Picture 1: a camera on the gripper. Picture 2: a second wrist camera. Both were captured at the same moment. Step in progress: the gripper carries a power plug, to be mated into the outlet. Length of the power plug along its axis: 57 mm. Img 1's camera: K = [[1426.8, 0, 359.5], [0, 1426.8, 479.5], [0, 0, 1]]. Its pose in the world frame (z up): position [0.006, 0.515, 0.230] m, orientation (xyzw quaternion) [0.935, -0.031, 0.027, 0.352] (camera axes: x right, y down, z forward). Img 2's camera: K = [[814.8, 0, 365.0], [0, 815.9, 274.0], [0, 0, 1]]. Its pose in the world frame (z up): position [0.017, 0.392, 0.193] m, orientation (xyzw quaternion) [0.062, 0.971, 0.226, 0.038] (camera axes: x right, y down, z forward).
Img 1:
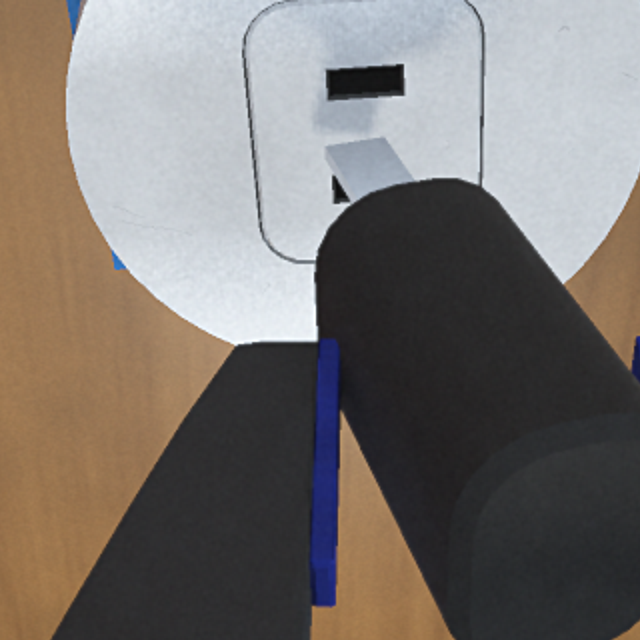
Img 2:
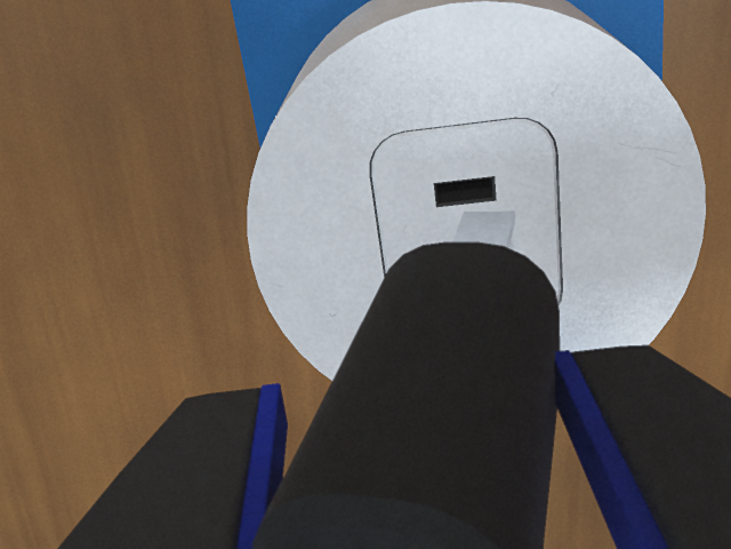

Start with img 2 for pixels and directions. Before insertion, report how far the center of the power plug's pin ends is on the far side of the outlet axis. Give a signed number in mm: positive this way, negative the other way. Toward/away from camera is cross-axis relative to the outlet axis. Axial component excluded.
-1
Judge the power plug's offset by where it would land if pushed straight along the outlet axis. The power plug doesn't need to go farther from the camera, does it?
Yes, it does.
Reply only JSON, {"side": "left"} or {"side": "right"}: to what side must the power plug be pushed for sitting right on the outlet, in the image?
{"side": "left"}
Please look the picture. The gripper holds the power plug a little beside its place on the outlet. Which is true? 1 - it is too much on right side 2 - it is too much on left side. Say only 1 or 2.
1
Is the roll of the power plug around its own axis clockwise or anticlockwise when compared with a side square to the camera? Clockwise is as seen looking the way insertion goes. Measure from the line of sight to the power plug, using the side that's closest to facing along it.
Anticlockwise
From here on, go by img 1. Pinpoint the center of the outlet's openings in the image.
(367, 136)
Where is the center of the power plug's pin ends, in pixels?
(355, 202)
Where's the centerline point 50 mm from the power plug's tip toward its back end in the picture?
(537, 497)
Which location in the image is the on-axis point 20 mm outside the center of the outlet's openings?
(382, 231)
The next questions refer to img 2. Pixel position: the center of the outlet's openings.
(468, 233)
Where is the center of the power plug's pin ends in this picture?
(492, 260)
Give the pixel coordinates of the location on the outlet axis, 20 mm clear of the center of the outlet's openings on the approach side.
(480, 300)
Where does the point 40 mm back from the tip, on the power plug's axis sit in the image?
(432, 472)
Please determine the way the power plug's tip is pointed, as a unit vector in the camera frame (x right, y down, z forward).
[0.26, -0.47, 0.84]
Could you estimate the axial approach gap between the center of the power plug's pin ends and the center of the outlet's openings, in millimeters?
12 mm
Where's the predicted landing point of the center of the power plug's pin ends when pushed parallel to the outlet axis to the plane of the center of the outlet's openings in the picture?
(484, 224)
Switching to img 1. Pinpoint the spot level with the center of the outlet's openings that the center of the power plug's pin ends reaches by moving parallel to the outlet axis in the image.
(347, 147)
